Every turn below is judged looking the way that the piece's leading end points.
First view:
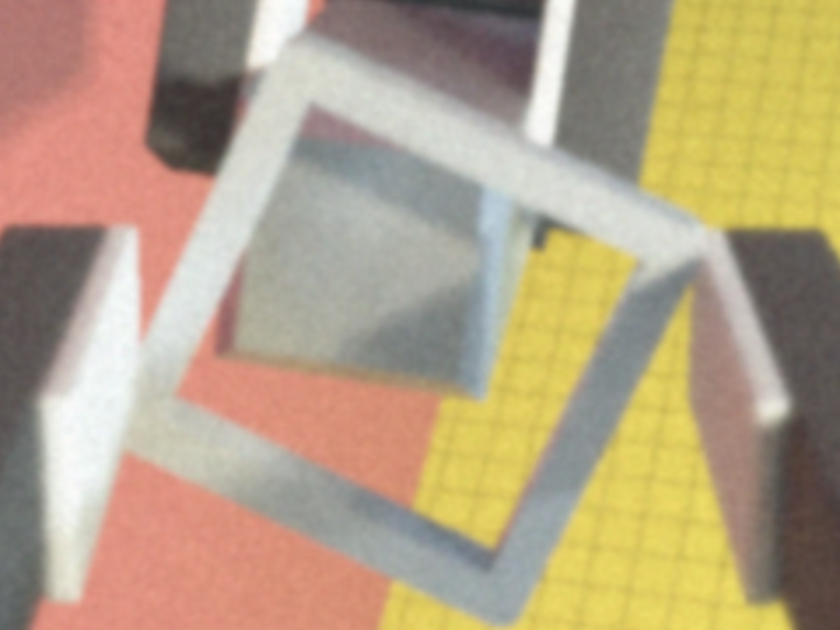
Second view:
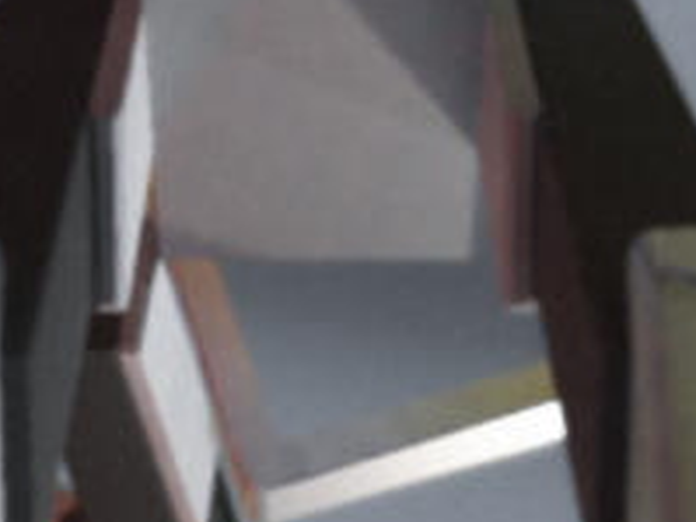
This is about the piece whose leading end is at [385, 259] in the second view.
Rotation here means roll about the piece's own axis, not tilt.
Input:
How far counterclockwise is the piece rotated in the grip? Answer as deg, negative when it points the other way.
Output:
-24
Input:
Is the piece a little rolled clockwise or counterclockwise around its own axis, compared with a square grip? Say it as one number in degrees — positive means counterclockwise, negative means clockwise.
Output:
-24
